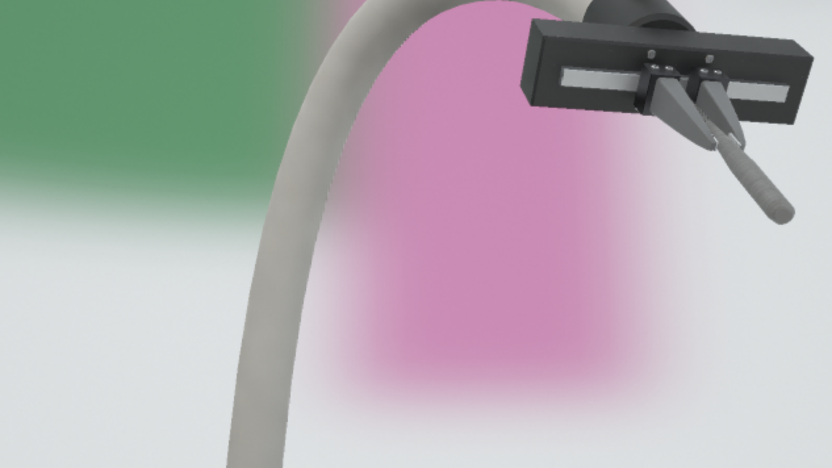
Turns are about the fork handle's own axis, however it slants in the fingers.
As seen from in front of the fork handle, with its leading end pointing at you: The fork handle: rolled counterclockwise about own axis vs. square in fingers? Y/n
No

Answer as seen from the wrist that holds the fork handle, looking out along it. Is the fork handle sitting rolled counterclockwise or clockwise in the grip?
Counterclockwise
